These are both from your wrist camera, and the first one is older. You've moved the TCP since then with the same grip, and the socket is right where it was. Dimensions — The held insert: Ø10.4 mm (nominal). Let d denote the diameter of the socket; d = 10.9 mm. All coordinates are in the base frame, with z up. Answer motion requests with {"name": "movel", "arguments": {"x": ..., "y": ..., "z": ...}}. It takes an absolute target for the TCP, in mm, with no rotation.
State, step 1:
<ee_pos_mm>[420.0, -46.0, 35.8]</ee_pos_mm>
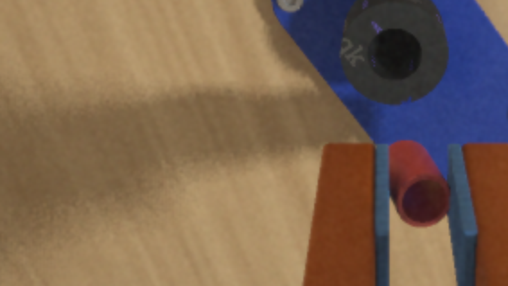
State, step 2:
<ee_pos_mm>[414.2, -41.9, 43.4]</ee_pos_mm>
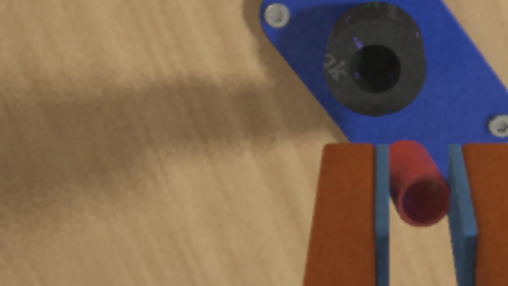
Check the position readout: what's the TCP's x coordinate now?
414.2 mm

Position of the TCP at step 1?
[420.0, -46.0, 35.8]

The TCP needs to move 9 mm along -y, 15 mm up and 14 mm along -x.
{"name": "movel", "arguments": {"x": 400.2, "y": -50.9, "z": 58.4}}
